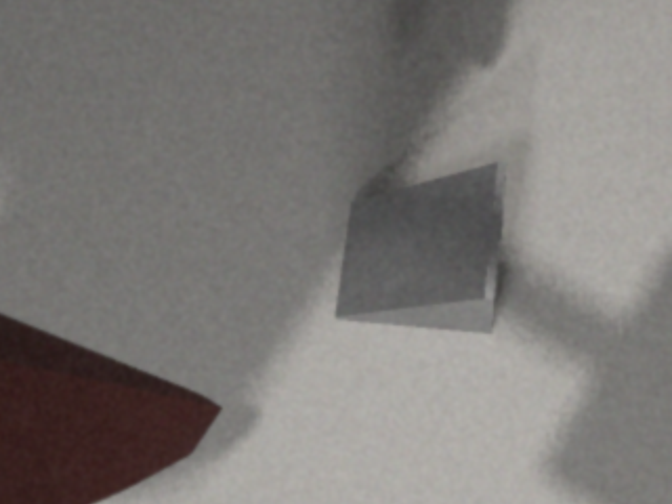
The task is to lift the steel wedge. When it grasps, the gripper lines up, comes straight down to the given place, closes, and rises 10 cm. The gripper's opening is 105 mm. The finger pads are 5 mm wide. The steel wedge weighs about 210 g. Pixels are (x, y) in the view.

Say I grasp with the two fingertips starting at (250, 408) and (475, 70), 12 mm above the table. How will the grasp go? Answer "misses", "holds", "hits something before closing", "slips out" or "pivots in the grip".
slips out
